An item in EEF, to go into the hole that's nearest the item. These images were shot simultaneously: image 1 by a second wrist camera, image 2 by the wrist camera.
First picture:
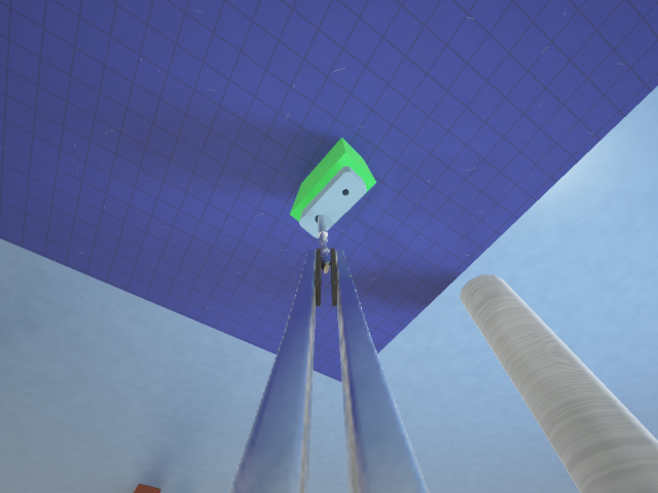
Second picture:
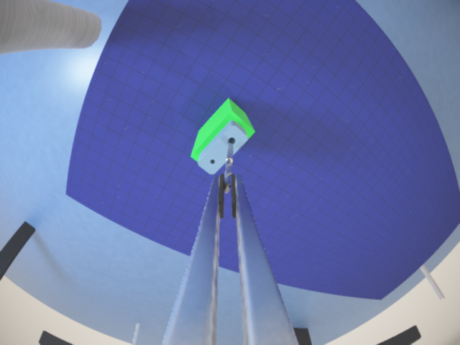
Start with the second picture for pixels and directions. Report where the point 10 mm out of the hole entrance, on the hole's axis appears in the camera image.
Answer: (232, 145)

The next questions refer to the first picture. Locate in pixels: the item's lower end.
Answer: (321, 218)

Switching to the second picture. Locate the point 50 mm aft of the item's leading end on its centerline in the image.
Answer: (228, 172)

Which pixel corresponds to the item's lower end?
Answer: (230, 145)

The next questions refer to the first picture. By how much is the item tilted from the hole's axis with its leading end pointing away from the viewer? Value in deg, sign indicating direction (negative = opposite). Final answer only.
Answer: 2

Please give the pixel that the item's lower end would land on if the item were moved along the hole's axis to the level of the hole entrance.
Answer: (321, 216)

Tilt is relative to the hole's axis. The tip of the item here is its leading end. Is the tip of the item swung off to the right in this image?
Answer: No.

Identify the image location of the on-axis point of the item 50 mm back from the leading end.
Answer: (324, 248)

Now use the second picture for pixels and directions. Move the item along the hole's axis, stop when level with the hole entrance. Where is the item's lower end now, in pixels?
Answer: (230, 144)

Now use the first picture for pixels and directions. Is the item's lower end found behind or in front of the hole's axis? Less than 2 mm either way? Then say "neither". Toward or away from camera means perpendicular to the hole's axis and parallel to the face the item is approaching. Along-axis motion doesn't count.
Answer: in front

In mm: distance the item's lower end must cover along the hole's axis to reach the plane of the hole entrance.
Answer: 4 mm

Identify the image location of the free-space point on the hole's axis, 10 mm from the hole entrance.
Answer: (318, 224)

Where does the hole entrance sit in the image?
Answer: (319, 219)

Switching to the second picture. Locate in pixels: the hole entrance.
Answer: (231, 141)
